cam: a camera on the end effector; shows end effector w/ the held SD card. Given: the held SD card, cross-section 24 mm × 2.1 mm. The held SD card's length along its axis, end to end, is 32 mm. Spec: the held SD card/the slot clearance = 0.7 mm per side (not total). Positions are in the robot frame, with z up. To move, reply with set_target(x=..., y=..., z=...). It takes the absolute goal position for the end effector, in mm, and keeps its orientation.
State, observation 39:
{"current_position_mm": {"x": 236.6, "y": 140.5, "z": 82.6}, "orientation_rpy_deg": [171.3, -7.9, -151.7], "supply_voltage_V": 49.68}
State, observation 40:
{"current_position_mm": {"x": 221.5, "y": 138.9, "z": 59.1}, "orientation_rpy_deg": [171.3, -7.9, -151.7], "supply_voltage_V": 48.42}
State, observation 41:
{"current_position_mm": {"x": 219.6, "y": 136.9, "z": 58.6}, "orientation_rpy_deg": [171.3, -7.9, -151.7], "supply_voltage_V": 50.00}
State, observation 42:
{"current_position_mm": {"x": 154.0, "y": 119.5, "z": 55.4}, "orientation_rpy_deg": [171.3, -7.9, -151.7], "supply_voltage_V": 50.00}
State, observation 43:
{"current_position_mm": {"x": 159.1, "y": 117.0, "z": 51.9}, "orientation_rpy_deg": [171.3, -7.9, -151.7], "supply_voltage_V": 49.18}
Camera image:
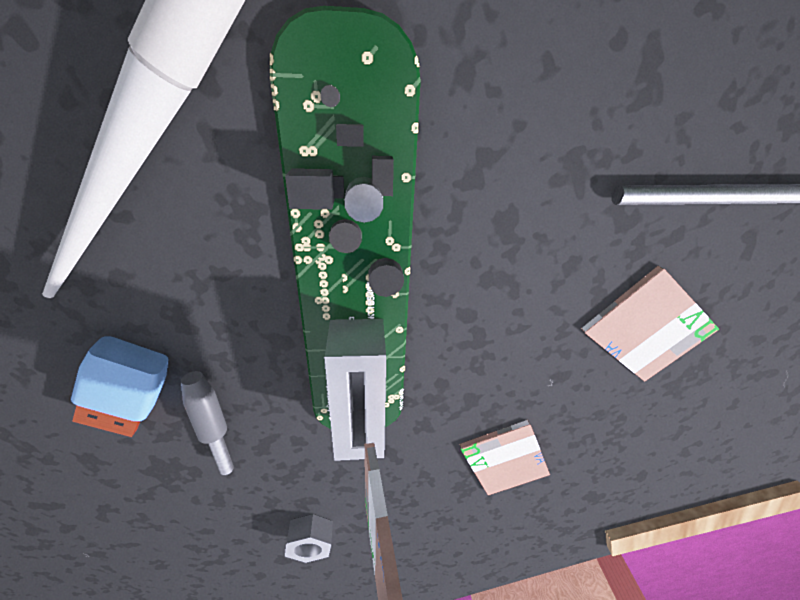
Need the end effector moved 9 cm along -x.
set_target(x=69.1, y=117.0, z=51.9)
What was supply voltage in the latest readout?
49.18 V
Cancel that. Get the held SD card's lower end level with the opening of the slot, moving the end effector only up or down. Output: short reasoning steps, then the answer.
Now at {"x": 159.1, "y": 117.0, "z": 51.9}
Move by {"x": 0.0, "y": 0.0, "z": -10.9}
x: 159.1 + 0.0 = 159.1
y: 117.0 + 0.0 = 117.0
z: 51.9 - 10.9 = 41.0
Answer: set_target(x=159.1, y=117.0, z=41.0)
